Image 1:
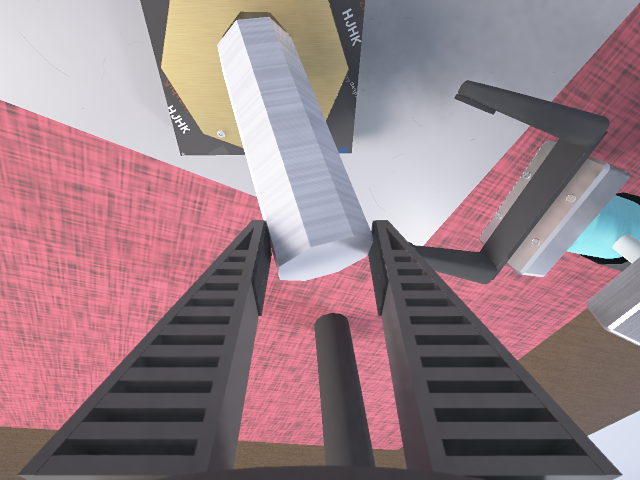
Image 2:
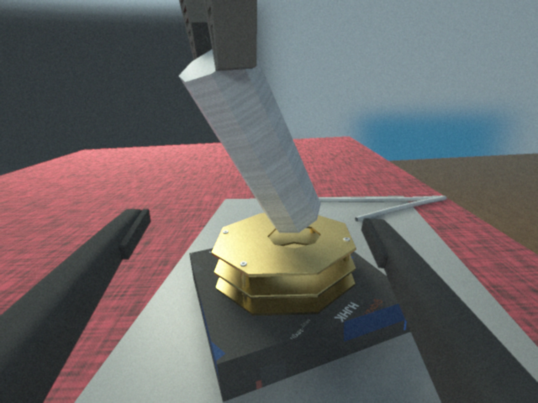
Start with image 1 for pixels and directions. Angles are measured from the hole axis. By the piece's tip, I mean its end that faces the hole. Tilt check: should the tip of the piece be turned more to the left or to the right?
right
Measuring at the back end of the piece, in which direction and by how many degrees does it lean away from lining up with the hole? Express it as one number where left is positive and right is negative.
-13°
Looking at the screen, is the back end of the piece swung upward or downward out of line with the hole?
downward
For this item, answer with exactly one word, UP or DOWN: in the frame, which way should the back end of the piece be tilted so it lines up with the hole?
UP
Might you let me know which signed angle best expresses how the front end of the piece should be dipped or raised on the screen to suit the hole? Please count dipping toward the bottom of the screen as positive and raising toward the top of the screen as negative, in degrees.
+27°
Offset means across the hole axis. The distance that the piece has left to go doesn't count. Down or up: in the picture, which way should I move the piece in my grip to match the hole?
down
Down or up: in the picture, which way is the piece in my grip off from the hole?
up
